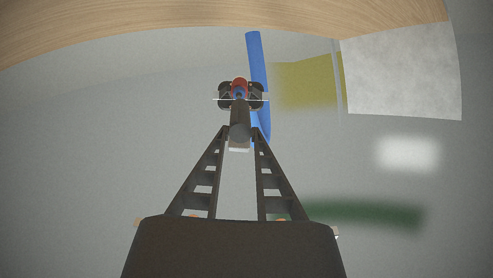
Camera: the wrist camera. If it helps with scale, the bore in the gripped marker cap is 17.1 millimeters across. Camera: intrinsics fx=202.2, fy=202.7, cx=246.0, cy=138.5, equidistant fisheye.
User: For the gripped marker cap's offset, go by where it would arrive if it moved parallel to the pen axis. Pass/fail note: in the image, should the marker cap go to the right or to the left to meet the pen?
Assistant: To the left

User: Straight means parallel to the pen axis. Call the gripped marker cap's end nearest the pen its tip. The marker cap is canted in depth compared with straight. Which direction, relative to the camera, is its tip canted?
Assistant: Away from the camera
